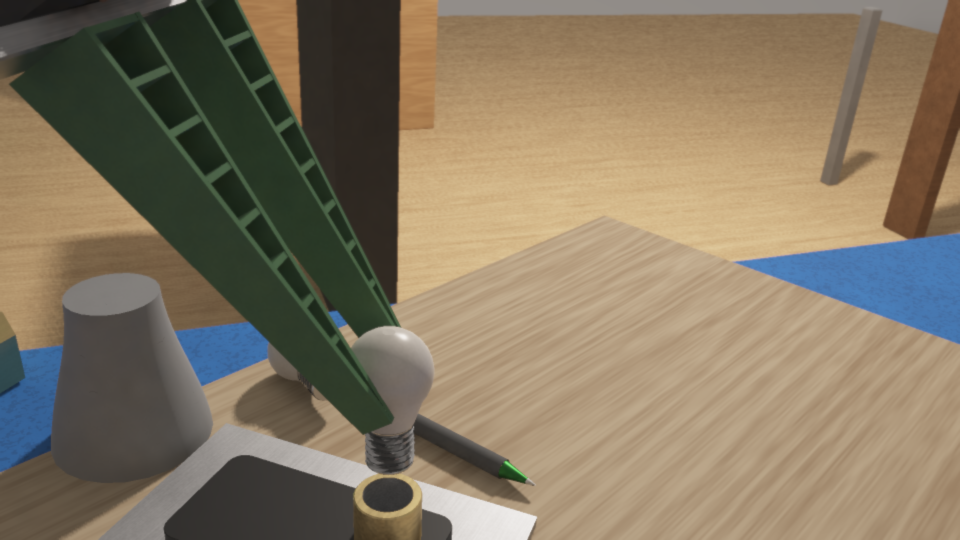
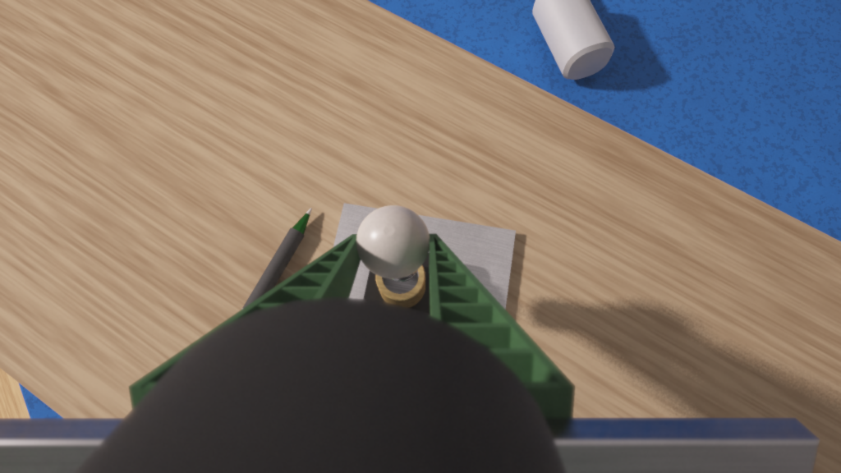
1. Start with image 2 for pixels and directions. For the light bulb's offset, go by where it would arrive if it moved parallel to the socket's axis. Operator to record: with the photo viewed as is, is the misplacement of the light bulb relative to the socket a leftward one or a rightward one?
Rightward

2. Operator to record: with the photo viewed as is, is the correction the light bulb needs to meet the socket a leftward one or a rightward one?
Leftward

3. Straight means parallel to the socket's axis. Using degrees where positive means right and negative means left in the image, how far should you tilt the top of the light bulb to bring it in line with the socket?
2°

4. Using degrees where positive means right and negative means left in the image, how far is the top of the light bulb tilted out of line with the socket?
-2°
